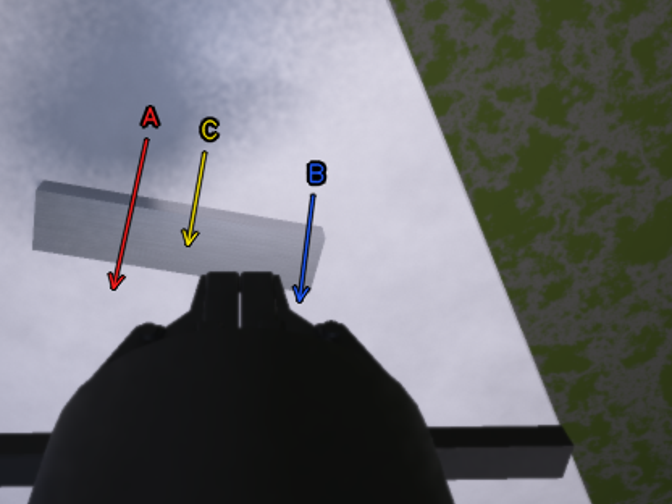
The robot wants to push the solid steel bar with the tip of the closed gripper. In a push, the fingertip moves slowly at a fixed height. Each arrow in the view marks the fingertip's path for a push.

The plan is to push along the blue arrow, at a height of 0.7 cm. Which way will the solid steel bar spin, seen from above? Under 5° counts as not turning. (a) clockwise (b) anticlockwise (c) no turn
a
